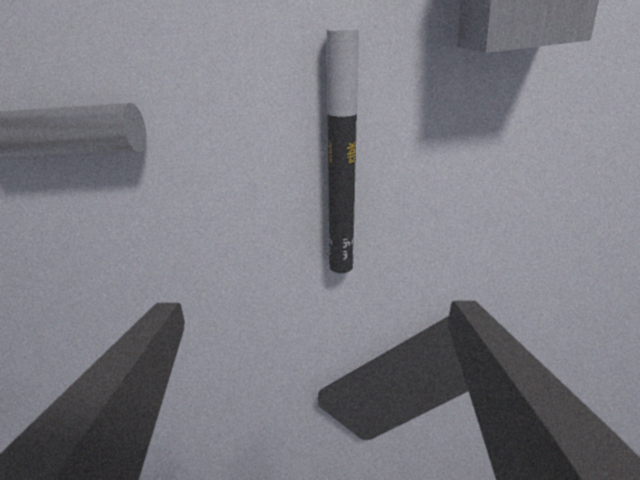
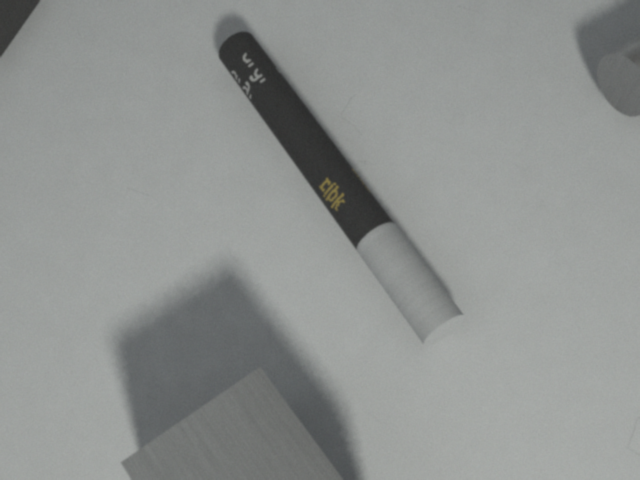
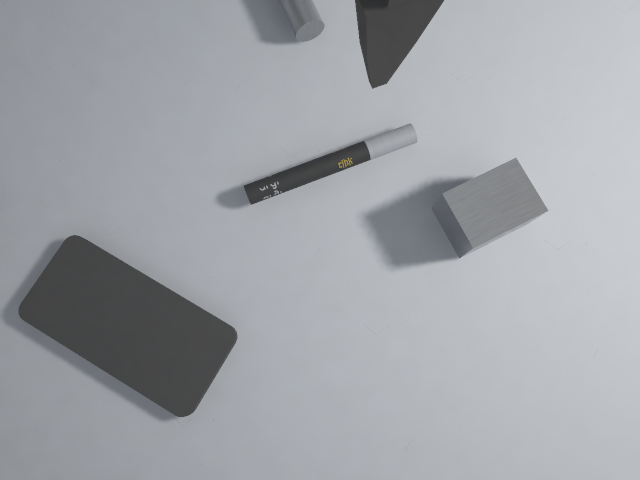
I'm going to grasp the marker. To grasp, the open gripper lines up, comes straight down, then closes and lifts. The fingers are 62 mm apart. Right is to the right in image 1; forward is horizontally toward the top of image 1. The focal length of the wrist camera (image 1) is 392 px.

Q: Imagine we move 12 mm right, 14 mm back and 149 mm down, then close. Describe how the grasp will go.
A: It's held firmly, and lifts cleanly.

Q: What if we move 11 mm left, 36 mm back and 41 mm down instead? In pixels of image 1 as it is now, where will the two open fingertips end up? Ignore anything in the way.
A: [201, 315] and [370, 314]

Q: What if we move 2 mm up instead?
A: [180, 317] and [451, 315]

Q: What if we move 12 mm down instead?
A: [196, 281] and [435, 280]

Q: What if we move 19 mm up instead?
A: [153, 379] and [479, 377]
